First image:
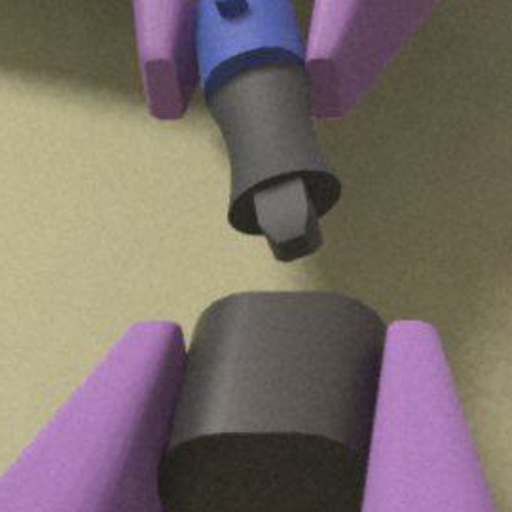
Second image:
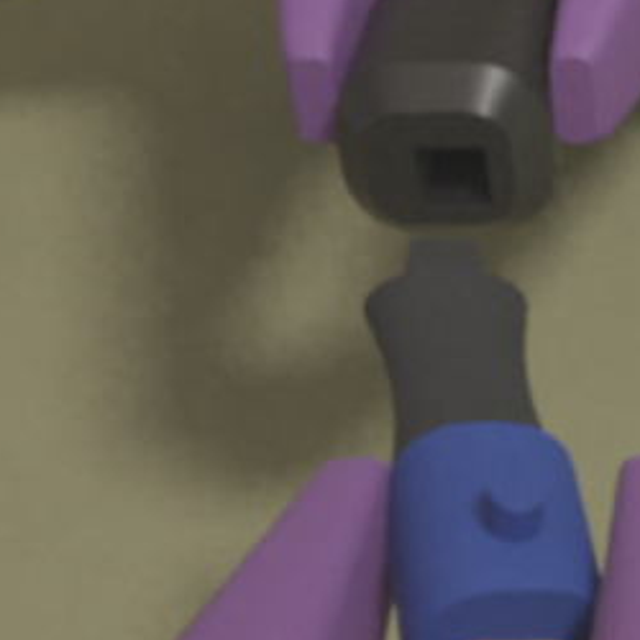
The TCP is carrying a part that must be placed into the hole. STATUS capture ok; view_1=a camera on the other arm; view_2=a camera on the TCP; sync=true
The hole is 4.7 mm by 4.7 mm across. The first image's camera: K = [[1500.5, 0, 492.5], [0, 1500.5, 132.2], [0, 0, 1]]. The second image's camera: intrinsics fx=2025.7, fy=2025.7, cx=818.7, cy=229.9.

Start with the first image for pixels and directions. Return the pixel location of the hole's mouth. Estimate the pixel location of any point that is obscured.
[288, 346]

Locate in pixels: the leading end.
[295, 248]

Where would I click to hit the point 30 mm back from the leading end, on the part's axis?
[251, 53]

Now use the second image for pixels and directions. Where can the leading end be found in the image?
[436, 252]

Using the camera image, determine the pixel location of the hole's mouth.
[452, 177]

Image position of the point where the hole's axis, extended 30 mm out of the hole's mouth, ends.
[371, 485]

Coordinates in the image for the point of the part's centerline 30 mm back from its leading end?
[496, 584]

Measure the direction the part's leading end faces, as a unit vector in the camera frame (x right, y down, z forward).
[-0.25, -0.55, 0.80]

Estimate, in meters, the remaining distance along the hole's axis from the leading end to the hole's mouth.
0.0101 m

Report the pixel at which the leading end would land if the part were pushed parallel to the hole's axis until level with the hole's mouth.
[459, 162]

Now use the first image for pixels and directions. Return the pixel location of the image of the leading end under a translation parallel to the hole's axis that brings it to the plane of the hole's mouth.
[279, 334]

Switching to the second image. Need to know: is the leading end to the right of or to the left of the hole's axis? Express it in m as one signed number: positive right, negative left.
0.0002

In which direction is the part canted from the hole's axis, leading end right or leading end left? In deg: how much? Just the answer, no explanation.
left, 14°

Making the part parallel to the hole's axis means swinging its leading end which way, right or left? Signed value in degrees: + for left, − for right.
-14

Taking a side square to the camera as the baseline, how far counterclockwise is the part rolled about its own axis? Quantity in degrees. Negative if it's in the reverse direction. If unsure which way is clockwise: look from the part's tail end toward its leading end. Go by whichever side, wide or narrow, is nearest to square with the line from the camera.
-15

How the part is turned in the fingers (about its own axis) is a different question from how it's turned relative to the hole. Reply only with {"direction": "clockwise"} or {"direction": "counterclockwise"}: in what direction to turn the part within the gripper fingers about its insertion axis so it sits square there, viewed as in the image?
{"direction": "counterclockwise"}

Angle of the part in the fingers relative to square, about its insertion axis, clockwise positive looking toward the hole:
+13°

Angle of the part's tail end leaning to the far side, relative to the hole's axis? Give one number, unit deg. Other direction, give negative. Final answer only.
-6

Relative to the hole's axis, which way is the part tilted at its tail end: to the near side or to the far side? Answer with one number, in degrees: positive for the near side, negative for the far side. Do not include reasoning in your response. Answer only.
6

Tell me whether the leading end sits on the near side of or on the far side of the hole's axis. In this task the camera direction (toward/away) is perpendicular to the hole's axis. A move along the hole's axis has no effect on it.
near side

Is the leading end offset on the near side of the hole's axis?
yes

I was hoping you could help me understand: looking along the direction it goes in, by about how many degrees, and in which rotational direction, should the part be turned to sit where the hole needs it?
13° counterclockwise

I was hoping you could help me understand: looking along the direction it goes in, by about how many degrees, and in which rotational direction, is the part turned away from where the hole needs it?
13° clockwise

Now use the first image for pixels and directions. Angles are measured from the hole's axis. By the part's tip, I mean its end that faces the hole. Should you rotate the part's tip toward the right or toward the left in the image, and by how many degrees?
Toward the left, 14°
